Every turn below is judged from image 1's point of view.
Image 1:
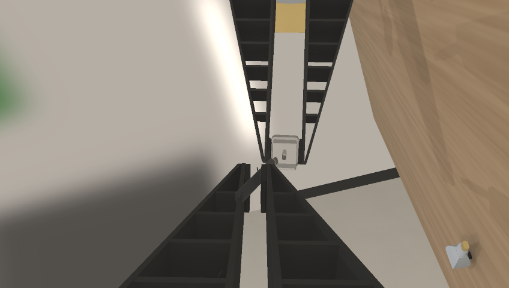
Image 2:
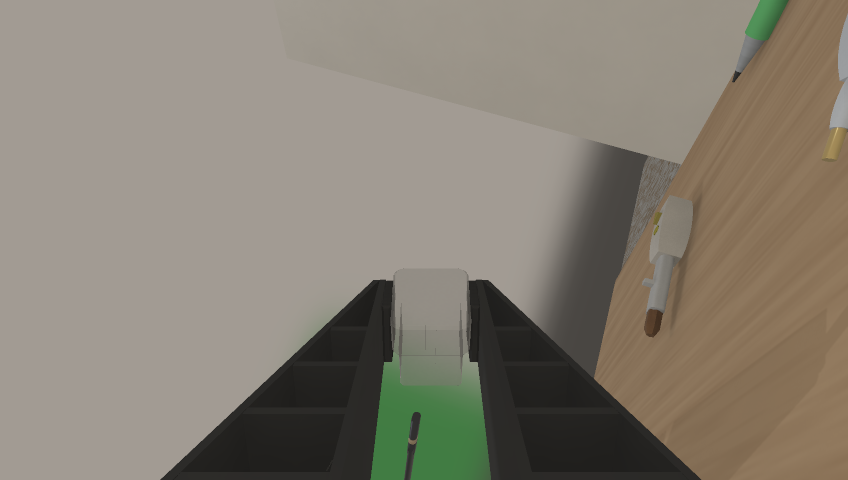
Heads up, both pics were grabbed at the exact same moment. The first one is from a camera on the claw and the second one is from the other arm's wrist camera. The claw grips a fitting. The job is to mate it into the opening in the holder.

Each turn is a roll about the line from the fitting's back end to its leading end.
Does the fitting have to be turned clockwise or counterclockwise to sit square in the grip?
Clockwise
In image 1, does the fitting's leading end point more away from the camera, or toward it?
Away
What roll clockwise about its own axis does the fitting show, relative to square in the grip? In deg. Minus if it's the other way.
-13
